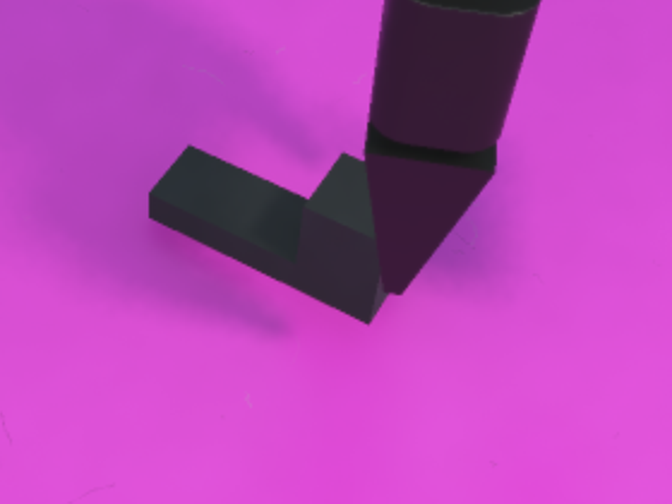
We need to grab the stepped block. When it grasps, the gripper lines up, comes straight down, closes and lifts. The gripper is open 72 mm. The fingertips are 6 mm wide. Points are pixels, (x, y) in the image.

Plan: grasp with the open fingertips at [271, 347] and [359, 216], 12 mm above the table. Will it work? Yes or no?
Yes
